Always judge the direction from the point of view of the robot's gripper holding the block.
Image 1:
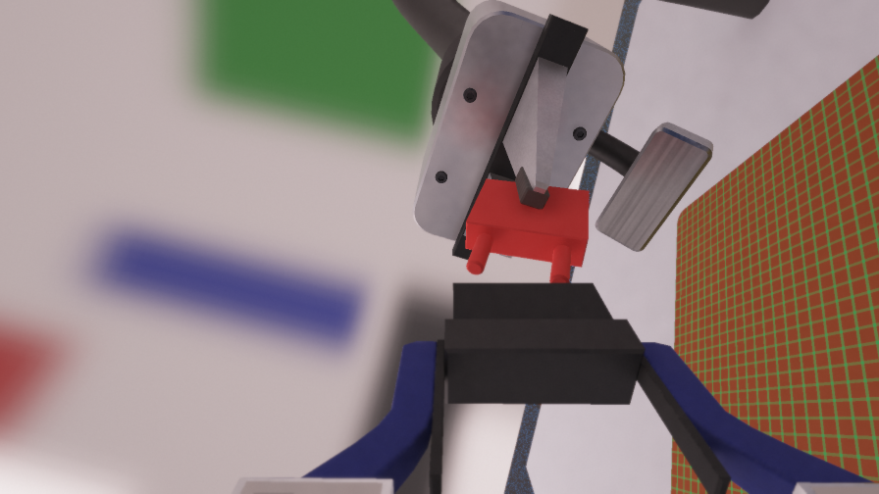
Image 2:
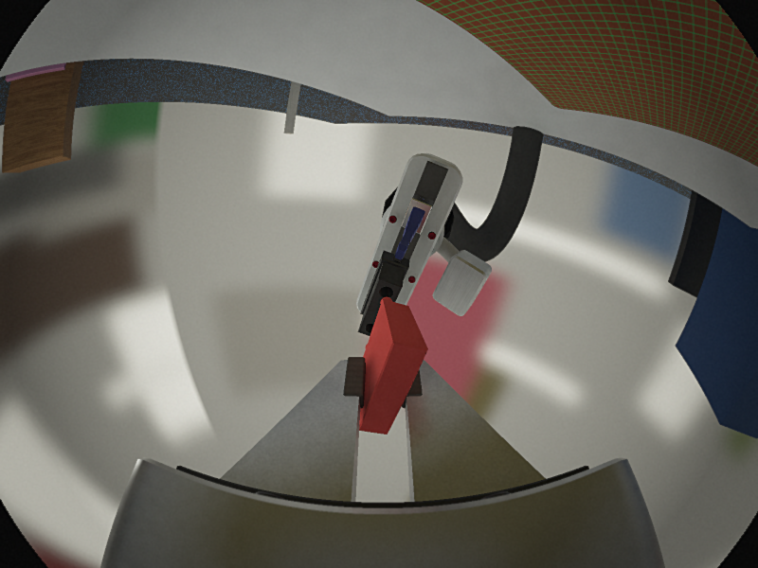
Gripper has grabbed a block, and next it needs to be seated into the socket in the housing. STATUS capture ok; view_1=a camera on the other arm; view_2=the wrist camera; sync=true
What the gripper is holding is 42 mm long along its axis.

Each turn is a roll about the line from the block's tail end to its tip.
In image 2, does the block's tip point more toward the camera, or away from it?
Away

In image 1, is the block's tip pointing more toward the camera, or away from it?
Toward

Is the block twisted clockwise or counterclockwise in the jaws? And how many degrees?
Clockwise, 18°

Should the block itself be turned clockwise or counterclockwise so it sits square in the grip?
Counterclockwise
